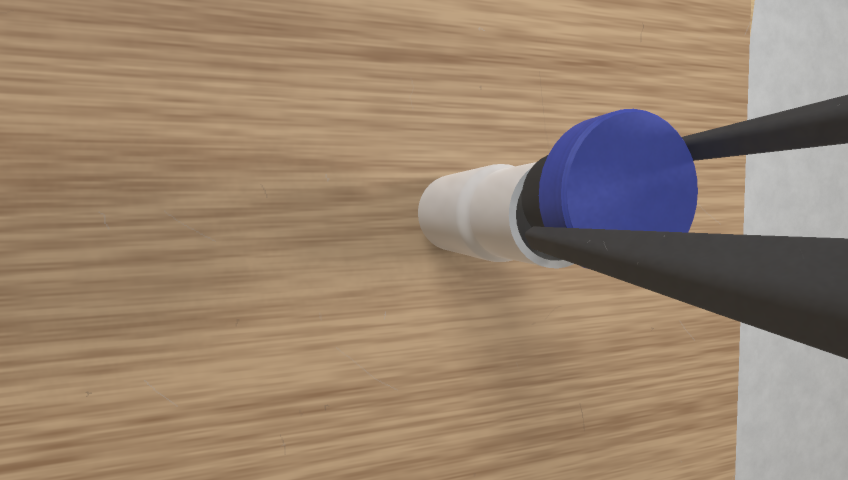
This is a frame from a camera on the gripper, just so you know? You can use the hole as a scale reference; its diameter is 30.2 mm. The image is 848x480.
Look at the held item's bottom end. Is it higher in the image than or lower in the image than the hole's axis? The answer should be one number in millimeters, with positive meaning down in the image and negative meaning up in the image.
-5.3
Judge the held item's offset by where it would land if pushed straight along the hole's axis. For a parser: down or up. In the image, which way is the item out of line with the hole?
up
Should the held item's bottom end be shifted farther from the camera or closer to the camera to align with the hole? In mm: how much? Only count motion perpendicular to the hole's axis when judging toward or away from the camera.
0.3 mm closer
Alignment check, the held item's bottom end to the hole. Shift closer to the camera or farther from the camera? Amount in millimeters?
0.3 mm closer
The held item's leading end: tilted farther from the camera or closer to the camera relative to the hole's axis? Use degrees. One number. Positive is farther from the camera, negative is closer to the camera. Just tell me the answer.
0
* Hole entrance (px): [558, 214]
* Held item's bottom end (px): [561, 197]
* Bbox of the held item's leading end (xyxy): [521, 152, 598, 241]
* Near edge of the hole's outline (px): [516, 215]
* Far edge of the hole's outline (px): [597, 213]
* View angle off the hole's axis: 33 deg
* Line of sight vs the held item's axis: 34 deg
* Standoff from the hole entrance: 1.1 mm
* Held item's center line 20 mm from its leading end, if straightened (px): [603, 195]
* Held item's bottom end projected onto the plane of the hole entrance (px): [559, 197]
